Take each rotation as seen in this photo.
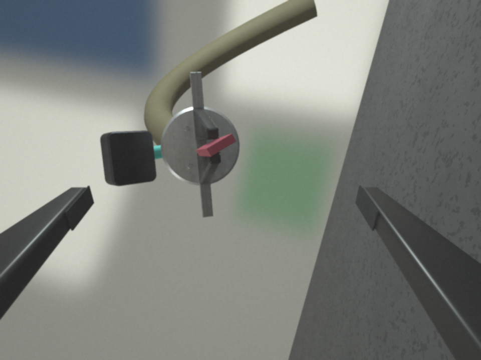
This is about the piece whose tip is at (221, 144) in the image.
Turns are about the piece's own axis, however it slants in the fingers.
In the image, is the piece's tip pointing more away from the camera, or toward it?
toward

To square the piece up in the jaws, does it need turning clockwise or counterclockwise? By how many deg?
clockwise, 26°

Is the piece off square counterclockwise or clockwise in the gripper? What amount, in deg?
counterclockwise, 26°
